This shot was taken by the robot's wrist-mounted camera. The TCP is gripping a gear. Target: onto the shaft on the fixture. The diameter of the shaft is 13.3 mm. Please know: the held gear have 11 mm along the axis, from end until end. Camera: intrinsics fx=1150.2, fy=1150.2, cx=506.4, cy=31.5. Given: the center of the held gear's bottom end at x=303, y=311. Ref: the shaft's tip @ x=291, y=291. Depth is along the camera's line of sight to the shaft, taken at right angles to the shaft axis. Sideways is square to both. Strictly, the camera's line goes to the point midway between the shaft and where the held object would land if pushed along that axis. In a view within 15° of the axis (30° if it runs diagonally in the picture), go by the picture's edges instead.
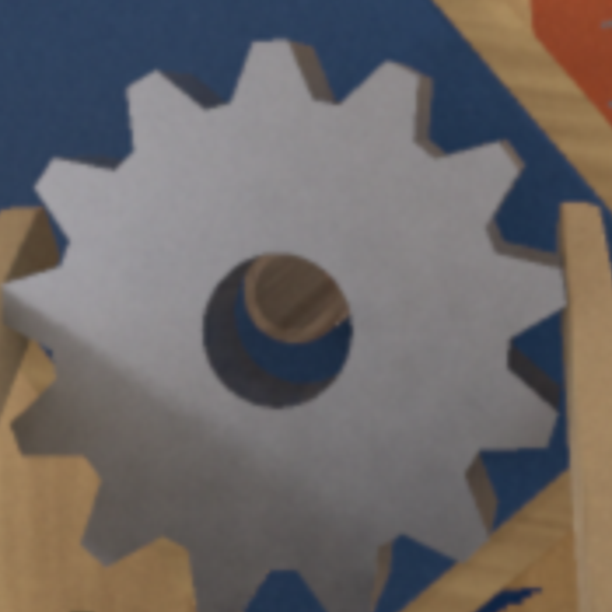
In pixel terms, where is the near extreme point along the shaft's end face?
x=324, y=273

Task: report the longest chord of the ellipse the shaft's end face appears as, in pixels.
76

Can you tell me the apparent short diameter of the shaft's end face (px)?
73

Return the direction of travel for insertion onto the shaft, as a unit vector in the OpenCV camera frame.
[0.07, 0.09, 0.99]

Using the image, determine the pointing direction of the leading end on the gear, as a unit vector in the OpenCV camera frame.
[0.07, 0.07, 1.00]

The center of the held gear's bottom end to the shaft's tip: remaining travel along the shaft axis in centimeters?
1.09 cm

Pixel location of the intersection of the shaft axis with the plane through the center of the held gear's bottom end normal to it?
x=266, y=304

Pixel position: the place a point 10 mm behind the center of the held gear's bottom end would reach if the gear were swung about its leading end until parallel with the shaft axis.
x=280, y=326

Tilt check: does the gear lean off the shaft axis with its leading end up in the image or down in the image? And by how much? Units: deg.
1.1° up

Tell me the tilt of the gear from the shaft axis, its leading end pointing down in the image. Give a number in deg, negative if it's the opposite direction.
-1.1

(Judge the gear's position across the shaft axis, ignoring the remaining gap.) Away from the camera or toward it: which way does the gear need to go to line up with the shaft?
away

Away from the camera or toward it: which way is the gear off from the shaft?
toward

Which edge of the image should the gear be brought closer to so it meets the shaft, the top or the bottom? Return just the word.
top

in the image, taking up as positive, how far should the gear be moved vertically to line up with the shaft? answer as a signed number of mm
+2.8 mm
